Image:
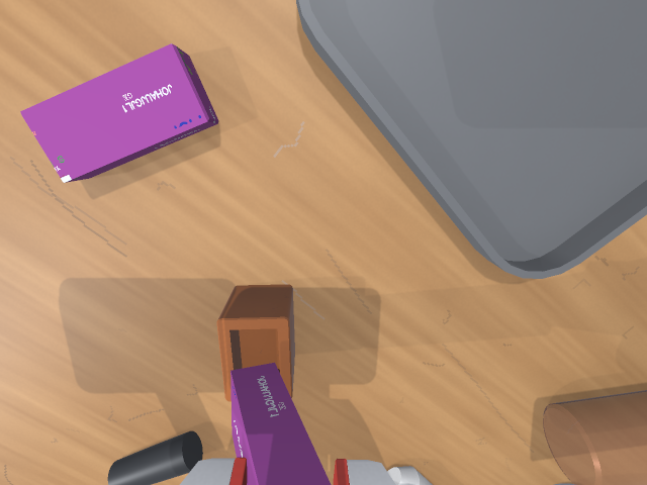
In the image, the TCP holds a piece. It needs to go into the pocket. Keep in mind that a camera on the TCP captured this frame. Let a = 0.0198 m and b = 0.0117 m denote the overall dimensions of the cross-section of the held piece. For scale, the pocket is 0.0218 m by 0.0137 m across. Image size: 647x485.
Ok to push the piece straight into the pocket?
Not yet. Swing the piece's back end 19° left and 6° to the far side, pivoting on its tip. Twist it 4° counterclockwise, as seen from its back end. Move the piece 1.2 mm left and 4.3 mm to the near side. Then slide it straight in.

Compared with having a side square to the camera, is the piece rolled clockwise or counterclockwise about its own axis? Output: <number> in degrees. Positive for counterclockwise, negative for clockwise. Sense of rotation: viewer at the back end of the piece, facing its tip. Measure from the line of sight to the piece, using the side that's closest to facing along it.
-14
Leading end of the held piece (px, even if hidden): [252, 396]
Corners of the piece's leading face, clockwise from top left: [232, 370], [271, 363], [270, 420], [233, 429]
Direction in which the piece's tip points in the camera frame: [-0.37, -0.26, 0.89]
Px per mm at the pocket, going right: 3.4
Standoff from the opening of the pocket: 9.1 mm
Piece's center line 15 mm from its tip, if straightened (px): [242, 442]
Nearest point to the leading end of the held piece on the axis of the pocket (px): [251, 382]
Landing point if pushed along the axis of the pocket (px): [257, 374]
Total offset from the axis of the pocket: 4.5 mm
